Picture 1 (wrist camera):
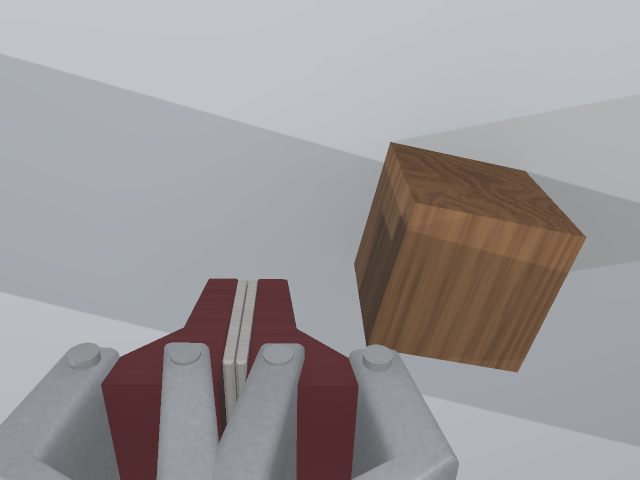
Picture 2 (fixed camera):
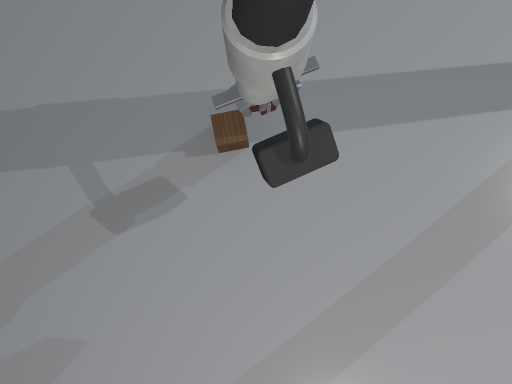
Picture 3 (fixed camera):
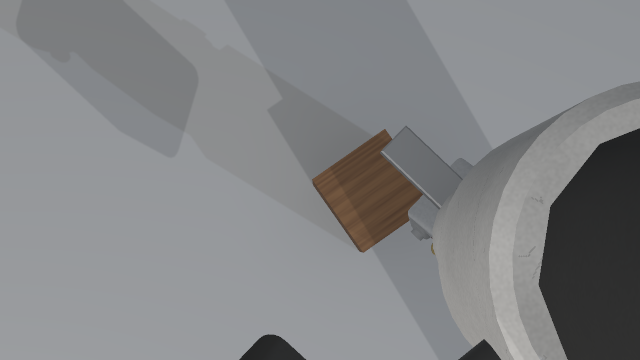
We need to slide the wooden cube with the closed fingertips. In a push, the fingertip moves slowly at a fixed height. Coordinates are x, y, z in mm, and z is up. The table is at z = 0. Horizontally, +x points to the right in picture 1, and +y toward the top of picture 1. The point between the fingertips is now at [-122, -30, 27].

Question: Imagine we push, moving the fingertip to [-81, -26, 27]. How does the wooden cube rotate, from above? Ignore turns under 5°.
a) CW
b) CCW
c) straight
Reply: b

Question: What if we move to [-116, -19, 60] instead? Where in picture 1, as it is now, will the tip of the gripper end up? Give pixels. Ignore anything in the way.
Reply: [271, 404]

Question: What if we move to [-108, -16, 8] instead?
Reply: [318, 218]

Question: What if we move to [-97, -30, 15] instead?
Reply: [367, 287]
